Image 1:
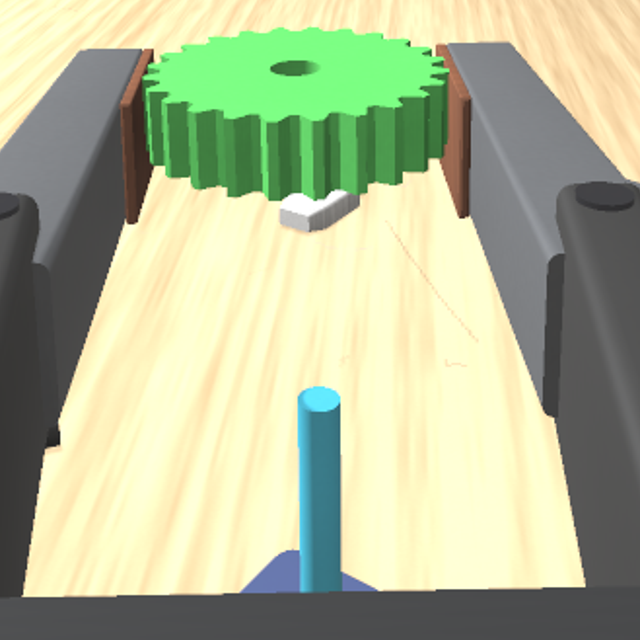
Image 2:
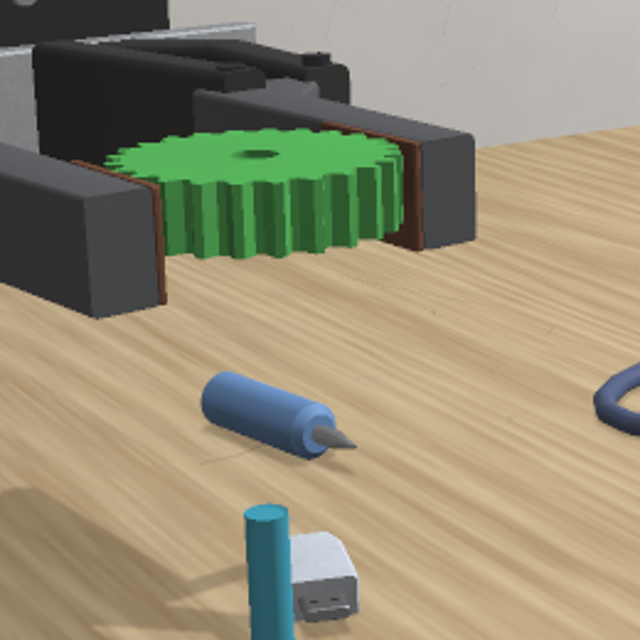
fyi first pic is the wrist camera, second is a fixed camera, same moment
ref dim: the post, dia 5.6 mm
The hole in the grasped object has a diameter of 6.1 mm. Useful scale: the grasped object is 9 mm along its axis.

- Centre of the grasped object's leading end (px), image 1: (297, 138)
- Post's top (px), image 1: (318, 399)
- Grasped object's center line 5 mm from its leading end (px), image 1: (296, 98)
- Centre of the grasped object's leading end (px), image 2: (257, 224)
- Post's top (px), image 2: (266, 512)
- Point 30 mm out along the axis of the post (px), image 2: (254, 282)
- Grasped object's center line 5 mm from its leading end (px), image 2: (255, 184)
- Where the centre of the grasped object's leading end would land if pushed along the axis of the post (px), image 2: (271, 503)
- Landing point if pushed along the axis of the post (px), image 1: (302, 409)

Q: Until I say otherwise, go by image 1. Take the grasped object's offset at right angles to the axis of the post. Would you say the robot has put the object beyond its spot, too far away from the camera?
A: No

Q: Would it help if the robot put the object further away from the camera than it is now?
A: Yes

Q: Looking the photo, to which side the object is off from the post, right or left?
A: Left

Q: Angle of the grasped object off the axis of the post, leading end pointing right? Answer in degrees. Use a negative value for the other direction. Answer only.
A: +1
